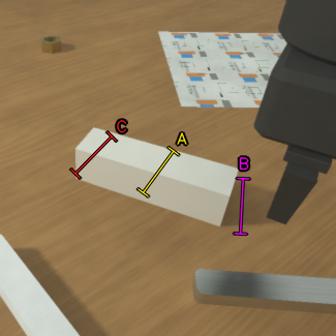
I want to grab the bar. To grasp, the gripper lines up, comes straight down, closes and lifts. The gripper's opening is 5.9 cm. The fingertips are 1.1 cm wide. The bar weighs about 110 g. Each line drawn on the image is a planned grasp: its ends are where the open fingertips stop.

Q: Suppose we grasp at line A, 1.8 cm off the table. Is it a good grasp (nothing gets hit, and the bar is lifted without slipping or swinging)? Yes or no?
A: Yes
